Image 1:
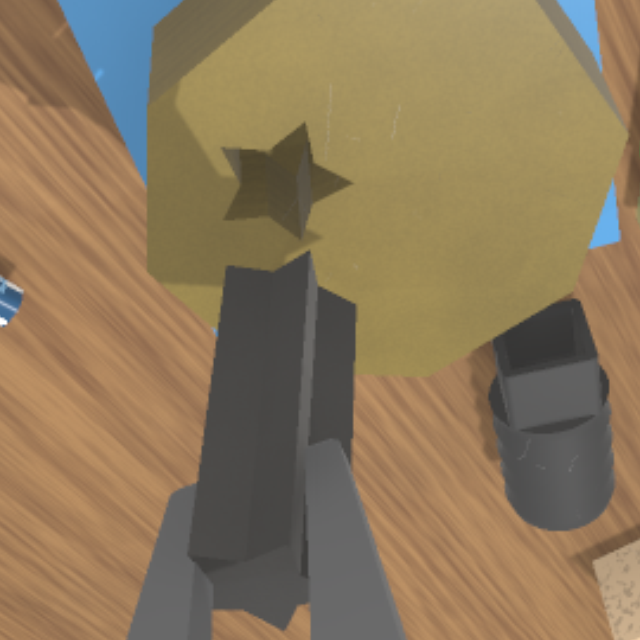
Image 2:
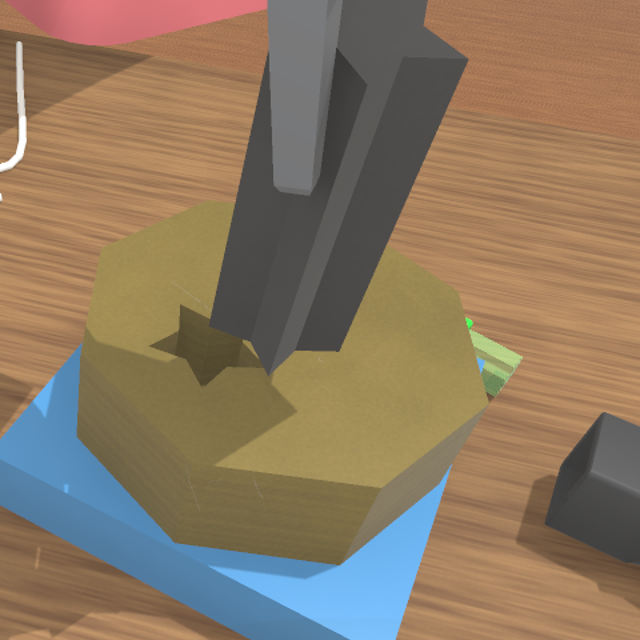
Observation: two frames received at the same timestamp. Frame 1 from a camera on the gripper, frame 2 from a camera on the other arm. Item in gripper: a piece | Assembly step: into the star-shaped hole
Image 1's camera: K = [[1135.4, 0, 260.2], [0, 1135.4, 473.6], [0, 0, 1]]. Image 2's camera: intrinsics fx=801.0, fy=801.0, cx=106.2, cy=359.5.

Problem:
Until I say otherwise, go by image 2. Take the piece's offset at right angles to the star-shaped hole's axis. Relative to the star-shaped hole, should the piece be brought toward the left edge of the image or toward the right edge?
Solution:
It should be brought toward the left edge.
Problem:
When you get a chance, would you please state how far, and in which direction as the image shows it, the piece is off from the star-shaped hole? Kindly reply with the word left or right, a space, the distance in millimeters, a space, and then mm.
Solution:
right 11 mm
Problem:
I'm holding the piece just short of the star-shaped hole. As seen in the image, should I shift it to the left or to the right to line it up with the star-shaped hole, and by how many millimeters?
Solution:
To the left, 11 mm
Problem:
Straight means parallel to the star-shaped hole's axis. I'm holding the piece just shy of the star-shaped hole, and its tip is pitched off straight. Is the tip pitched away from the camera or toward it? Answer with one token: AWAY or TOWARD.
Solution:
AWAY
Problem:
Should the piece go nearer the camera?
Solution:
No
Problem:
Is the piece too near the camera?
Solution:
Yes
